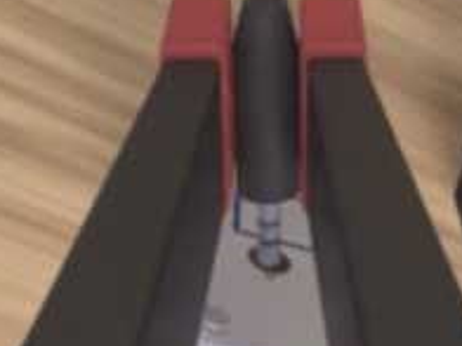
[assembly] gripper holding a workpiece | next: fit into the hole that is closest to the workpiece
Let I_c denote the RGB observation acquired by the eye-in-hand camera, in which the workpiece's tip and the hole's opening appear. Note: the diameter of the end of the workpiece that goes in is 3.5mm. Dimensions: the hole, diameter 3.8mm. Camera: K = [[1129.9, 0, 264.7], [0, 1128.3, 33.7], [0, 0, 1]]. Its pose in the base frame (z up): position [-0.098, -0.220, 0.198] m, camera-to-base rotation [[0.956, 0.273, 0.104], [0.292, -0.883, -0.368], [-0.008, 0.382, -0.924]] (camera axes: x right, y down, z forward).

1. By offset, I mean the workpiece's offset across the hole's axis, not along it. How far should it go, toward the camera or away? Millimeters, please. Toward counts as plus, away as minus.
-4.7 mm
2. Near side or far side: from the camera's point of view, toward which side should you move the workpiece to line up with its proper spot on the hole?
Far side
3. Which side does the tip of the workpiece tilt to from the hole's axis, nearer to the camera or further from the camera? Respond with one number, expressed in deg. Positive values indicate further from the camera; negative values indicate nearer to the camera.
7
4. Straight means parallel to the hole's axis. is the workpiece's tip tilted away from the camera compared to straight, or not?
yes
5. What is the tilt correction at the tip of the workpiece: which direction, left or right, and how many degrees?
Left, 17°
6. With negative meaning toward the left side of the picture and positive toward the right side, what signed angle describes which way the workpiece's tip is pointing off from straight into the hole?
+17°
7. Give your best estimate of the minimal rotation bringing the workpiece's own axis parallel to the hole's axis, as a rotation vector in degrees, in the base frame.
[-3, 0, -18]
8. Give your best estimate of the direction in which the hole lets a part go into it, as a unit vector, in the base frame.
[0.00, -1.00, 0.00]
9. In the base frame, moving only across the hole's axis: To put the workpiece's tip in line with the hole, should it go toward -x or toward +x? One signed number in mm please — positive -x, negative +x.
-0.8
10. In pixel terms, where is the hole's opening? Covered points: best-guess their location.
x=269, y=260
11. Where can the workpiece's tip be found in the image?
x=269, y=261
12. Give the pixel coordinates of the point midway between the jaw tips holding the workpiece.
x=266, y=75
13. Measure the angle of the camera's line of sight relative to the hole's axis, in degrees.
58
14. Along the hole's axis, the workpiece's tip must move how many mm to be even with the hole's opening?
2.6 mm
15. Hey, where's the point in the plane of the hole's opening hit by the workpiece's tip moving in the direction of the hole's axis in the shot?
x=264, y=275
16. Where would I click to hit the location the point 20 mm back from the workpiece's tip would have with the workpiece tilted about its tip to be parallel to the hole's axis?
x=308, y=154
